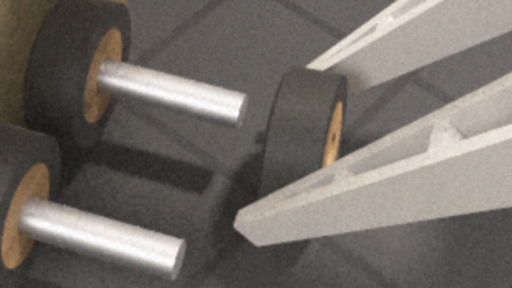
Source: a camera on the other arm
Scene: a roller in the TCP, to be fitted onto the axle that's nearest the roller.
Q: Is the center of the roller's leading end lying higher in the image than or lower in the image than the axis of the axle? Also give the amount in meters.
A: lower, 0.003 m
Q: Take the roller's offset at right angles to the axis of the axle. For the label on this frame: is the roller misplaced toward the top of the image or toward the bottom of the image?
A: Bottom
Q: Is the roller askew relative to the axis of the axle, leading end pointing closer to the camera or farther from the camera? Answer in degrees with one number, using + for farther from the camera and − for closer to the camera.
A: +1
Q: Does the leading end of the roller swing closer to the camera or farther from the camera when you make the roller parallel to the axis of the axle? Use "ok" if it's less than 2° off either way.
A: ok
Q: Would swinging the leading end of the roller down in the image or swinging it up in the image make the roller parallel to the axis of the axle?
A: up
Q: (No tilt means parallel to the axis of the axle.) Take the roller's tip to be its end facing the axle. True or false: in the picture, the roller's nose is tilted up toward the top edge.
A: False
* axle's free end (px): (242, 112)
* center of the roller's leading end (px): (276, 140)
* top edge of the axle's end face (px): (246, 94)
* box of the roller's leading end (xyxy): [256, 65, 294, 217]
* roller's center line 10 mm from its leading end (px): (329, 151)
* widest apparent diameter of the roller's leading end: 155 px
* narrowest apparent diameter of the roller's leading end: 25 px
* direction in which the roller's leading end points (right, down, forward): [-0.96, -0.17, 0.22]
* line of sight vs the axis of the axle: 80°
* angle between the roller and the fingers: 45°
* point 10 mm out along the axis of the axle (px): (293, 125)
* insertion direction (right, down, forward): [-0.95, -0.24, 0.21]
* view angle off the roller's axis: 81°
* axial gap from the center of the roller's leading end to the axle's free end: 0.008 m
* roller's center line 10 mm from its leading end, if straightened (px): (328, 154)
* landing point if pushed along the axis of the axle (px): (237, 130)
